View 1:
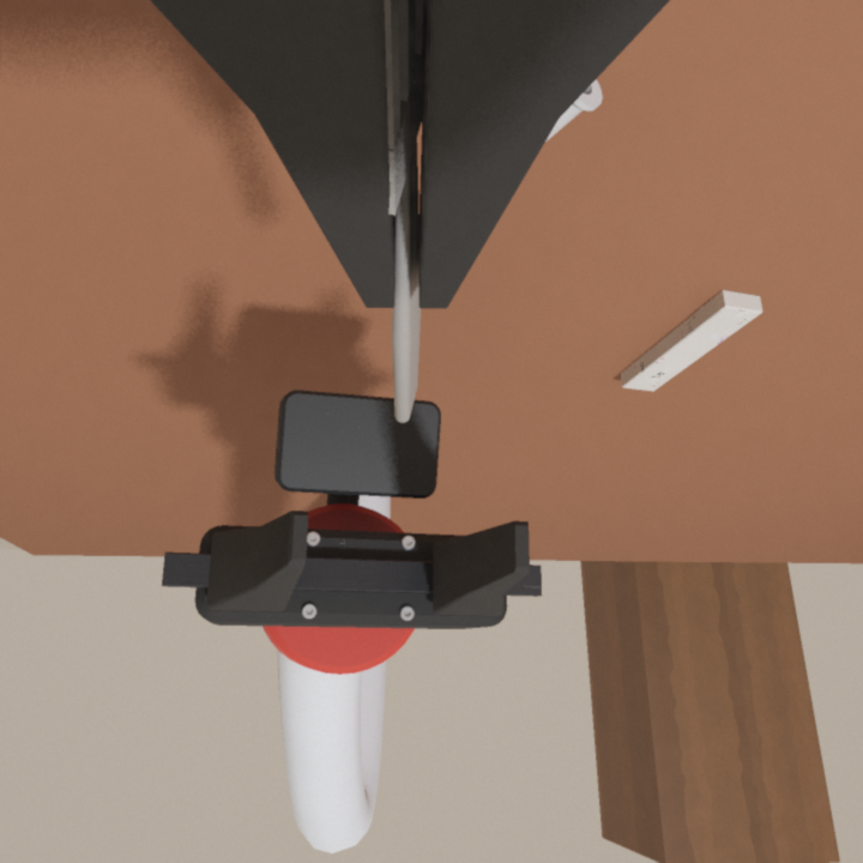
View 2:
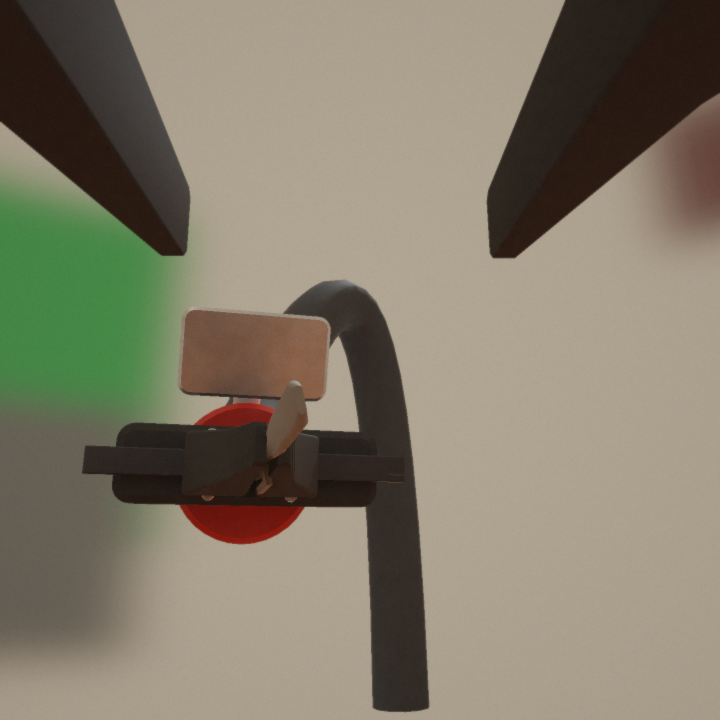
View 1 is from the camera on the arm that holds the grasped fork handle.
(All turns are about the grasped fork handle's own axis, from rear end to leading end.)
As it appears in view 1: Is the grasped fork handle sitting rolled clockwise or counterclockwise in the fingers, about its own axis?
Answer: clockwise
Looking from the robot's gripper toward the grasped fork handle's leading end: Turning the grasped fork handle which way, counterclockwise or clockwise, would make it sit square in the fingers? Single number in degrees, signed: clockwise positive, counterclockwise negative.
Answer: -13
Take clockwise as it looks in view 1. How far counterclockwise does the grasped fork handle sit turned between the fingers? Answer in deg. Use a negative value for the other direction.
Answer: -13
